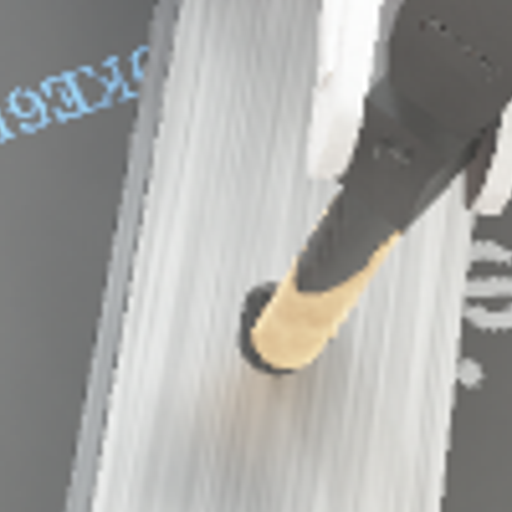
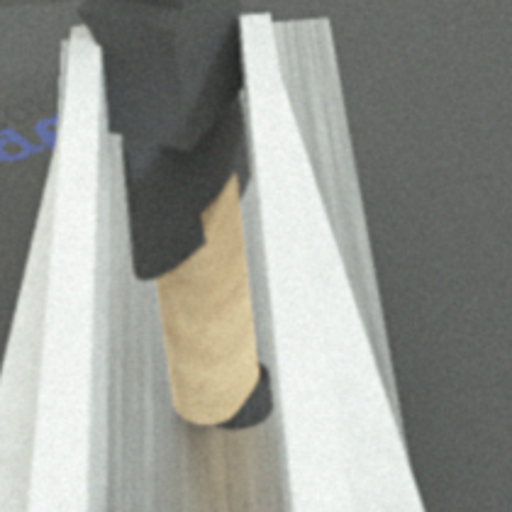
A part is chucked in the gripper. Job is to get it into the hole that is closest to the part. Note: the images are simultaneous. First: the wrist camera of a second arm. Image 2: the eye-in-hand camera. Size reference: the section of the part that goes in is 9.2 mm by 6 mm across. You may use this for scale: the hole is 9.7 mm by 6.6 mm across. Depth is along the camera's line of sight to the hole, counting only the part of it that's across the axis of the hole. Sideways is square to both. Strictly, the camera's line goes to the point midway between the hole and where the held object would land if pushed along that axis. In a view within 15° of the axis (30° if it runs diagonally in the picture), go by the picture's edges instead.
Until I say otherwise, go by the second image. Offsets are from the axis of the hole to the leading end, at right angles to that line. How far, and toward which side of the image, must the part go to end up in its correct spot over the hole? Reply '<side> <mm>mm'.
right 1.7mm

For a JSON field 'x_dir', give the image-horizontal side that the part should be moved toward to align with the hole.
right

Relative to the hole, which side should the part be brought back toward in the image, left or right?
Right

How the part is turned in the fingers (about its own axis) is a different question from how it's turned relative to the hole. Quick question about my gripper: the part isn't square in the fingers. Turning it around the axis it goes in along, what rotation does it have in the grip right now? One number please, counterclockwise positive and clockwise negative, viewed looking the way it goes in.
-30°

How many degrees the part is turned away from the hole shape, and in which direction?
30° clockwise

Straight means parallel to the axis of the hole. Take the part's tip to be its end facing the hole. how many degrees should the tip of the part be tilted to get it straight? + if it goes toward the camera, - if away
+2°

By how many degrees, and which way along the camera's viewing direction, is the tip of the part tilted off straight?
2° away from the camera
